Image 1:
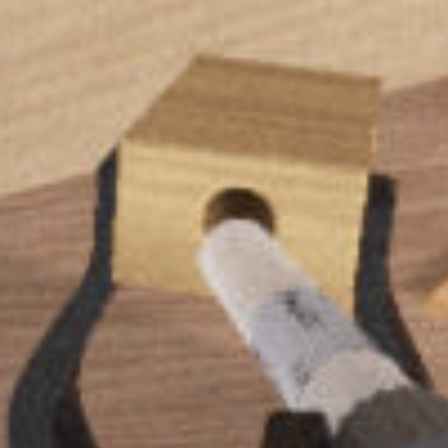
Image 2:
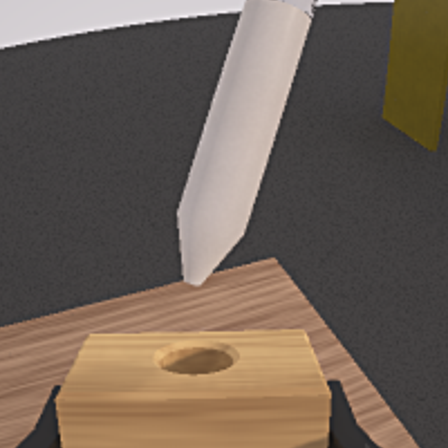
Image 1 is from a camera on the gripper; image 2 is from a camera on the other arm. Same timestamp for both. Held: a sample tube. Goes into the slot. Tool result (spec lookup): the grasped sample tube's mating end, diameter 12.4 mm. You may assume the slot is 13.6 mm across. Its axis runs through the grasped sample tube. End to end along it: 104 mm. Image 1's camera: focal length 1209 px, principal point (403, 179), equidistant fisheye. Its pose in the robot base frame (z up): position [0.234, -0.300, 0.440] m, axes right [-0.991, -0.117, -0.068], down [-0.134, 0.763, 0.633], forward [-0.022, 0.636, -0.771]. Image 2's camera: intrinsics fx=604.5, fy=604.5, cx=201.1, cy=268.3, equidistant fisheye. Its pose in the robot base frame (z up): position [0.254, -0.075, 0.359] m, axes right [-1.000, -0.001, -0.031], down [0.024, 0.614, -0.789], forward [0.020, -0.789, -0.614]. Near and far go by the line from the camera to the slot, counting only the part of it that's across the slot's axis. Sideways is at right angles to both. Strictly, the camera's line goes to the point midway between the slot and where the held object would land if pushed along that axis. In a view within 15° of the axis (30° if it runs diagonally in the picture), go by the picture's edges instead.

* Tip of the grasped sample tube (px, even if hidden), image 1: (224, 240)
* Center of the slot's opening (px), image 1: (237, 224)
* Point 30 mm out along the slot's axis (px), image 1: (209, 286)
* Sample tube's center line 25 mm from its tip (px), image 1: (255, 279)
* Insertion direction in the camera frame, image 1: [0.02, -0.29, 0.96]
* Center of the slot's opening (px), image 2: (196, 356)
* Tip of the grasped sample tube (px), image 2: (191, 283)
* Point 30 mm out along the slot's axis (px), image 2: (190, 192)
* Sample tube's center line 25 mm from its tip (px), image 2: (234, 148)
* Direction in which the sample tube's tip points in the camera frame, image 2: [-0.30, 0.95, 0.12]
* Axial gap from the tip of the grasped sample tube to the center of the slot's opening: 13.5 mm
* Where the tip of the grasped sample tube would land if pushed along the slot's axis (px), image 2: (194, 352)
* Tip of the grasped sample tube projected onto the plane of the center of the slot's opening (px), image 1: (236, 215)

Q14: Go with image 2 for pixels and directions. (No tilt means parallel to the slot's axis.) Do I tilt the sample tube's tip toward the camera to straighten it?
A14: No.

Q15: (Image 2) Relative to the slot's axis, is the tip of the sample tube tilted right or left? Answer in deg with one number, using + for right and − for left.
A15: -19

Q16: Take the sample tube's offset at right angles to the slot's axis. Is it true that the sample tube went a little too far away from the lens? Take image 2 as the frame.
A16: Yes
